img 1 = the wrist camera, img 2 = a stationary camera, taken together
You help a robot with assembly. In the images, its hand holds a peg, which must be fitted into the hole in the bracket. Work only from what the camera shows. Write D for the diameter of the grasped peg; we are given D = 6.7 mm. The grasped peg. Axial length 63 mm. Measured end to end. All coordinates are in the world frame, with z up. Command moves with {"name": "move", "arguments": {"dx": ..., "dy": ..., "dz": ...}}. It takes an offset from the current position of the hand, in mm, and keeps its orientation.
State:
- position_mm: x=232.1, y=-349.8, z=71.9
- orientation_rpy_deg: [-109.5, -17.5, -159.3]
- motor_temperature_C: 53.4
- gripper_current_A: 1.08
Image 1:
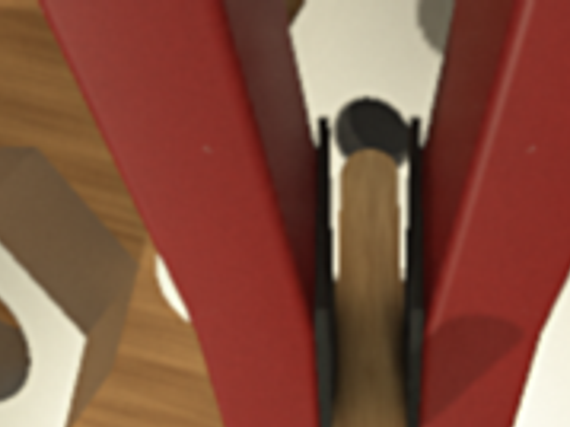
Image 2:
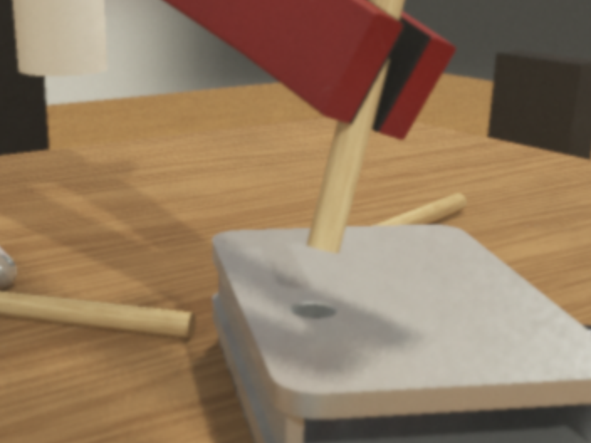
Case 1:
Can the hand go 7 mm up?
{"name": "move", "arguments": {"dx": 0.0, "dy": 0.0, "dz": 7.0}}
